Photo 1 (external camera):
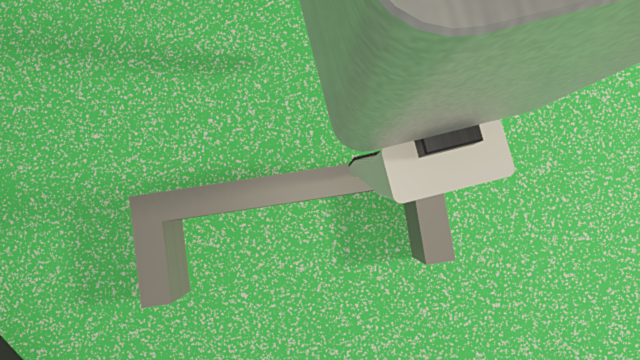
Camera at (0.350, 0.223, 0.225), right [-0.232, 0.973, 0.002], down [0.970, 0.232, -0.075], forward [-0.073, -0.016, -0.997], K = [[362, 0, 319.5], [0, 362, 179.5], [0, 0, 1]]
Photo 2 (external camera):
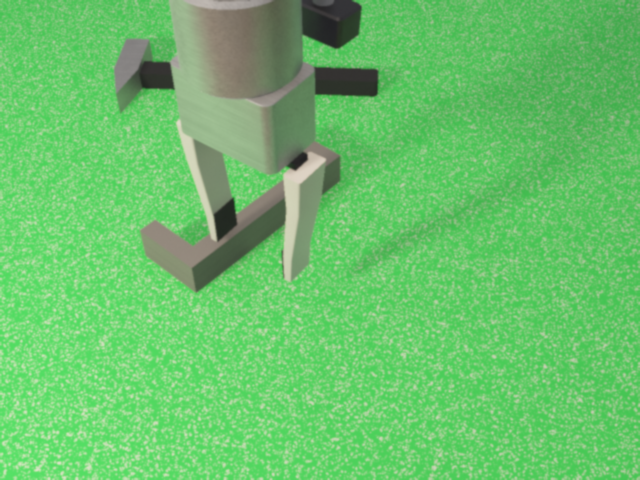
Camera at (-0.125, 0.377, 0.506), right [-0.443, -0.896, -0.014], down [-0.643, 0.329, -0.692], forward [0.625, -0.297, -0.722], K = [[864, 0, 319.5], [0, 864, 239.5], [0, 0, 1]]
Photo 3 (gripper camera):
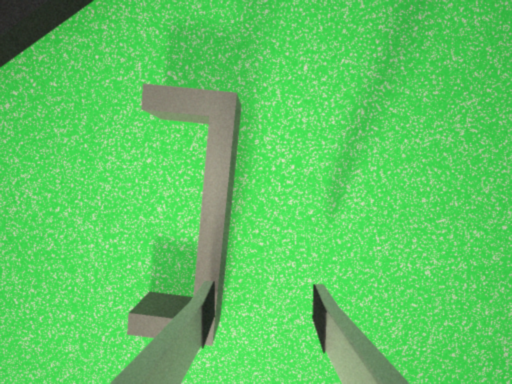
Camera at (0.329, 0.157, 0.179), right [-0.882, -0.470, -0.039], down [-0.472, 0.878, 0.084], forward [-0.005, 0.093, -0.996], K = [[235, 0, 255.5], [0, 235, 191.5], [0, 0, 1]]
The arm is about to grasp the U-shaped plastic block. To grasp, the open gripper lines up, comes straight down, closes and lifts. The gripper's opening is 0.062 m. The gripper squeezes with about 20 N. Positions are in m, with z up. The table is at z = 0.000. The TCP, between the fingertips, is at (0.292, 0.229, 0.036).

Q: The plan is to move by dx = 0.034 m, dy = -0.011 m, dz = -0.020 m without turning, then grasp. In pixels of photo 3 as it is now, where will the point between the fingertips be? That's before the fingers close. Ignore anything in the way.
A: (229, 249)

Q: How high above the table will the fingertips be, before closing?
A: 0.016 m

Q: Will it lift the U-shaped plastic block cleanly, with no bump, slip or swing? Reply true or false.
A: true

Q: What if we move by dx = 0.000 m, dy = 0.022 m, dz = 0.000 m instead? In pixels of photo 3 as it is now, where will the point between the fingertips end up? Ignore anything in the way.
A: (247, 328)

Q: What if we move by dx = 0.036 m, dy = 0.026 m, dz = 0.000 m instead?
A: (195, 307)
